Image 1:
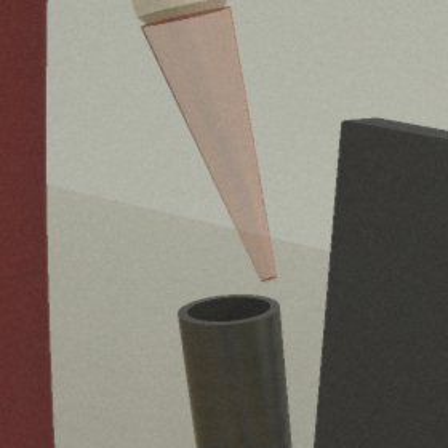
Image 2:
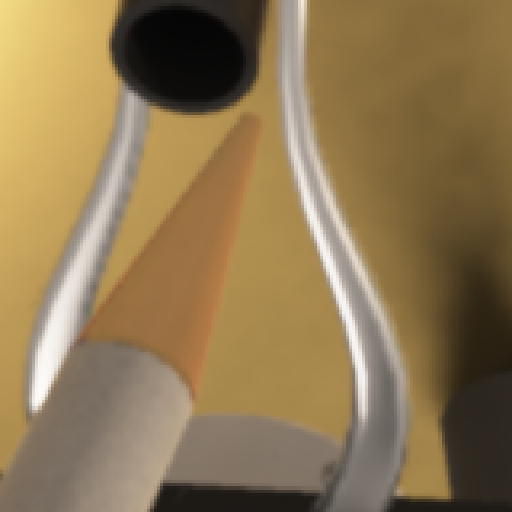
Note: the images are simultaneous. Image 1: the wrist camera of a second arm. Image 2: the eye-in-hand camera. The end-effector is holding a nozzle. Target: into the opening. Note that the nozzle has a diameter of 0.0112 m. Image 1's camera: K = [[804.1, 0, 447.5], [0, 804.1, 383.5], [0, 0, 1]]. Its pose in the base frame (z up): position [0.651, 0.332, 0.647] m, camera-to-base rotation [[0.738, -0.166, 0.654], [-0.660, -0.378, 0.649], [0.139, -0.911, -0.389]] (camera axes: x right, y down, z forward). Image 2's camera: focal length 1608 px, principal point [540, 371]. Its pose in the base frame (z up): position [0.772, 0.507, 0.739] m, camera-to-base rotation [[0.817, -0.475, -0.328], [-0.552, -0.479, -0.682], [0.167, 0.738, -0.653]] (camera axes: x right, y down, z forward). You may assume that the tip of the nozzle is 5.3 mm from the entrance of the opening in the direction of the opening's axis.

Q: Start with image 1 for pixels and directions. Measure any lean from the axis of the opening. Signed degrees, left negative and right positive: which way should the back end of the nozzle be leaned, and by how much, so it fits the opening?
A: +12°
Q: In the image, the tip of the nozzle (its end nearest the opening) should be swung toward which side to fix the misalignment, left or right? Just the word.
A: left
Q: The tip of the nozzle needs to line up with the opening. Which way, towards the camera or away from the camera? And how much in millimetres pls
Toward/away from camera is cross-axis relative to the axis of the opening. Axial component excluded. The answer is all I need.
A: 4.8 mm away
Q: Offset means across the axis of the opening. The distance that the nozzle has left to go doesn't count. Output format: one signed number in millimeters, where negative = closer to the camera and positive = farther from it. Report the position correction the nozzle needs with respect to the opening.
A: 4.8
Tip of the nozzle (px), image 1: [269, 279]
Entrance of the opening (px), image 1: [229, 308]
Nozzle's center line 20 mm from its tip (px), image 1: [223, 135]
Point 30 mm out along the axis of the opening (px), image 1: [205, 91]
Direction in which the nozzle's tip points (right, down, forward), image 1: [0.20, 0.89, 0.42]
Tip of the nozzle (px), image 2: [251, 122]
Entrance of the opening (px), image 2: [184, 56]
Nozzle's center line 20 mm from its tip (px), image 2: [185, 262]
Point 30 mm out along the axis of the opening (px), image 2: [142, 268]
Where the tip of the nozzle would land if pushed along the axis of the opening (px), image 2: [256, 88]
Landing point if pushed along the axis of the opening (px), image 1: [272, 315]
